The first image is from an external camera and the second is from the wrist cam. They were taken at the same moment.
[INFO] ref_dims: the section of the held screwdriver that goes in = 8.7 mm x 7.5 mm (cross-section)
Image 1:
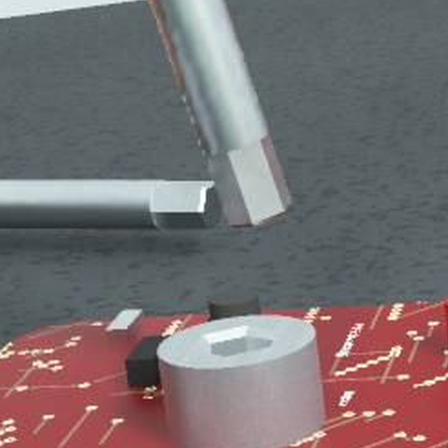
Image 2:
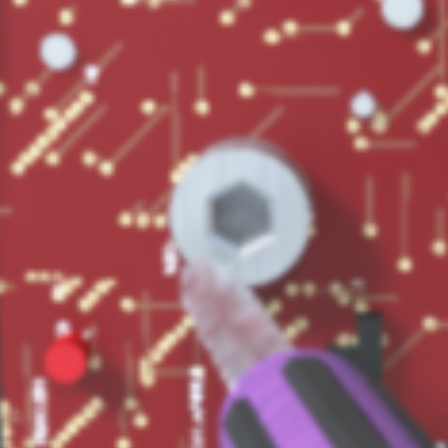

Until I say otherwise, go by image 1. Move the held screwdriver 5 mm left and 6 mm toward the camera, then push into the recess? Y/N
No. Swing the held screwdriver's rear end 12 deg right, pivoting on its tip. Then make that move, and slide it straight in.

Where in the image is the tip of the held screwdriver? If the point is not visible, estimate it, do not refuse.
(261, 216)

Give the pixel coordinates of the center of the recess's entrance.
(236, 340)

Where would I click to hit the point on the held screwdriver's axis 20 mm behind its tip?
(209, 66)

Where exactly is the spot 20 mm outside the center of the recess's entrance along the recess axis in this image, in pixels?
(215, 185)

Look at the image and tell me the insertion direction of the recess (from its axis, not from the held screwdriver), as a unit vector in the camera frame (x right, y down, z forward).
[0.10, 0.95, 0.29]

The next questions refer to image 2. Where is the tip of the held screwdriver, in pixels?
(206, 283)

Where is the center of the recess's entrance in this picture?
(239, 218)

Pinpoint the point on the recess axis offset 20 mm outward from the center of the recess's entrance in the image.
(228, 244)

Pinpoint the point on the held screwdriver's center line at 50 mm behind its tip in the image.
(253, 355)

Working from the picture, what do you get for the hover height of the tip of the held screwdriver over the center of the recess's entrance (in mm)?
14 mm

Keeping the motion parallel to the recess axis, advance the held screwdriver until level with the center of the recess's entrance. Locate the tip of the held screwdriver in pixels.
(215, 263)

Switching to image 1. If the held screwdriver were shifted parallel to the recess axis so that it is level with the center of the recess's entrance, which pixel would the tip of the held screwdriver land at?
(275, 322)

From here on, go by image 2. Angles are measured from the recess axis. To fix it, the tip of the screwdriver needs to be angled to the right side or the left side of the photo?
It needs to be angled to the right side.

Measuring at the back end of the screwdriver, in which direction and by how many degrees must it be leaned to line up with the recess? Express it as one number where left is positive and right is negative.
+12°
